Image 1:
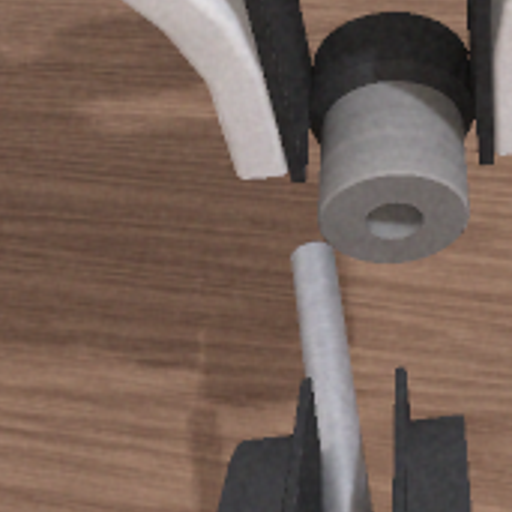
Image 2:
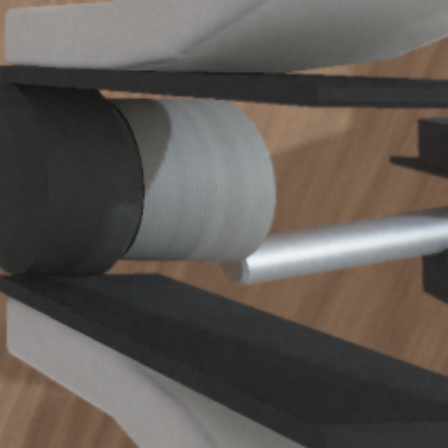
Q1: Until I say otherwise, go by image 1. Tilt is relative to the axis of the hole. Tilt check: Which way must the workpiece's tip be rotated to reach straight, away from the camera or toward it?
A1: The tip must be rotated 2° away from the camera.

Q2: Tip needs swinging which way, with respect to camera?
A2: Away from the camera.

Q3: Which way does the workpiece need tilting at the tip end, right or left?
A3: Right

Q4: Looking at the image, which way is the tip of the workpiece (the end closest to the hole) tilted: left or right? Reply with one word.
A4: left

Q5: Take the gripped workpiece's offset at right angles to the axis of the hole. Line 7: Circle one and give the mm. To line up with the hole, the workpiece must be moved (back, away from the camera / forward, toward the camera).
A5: Forward, toward the camera, 2.6 mm

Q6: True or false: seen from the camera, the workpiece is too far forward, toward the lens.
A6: False

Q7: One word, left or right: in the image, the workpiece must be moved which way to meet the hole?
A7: right
